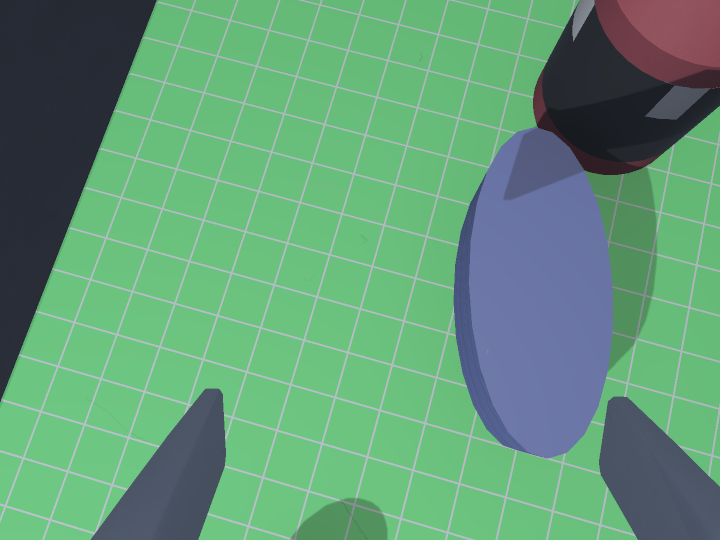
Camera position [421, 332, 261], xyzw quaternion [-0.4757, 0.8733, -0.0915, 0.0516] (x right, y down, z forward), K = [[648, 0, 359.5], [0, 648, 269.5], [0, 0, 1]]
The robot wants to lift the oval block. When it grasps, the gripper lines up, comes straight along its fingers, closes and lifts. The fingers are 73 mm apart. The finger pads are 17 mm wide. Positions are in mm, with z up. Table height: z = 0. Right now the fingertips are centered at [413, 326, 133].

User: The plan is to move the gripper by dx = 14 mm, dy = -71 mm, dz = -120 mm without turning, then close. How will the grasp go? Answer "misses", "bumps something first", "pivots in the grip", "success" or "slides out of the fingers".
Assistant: success

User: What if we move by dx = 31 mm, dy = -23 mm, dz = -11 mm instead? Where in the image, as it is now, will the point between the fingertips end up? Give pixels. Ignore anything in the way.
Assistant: [419, 249]
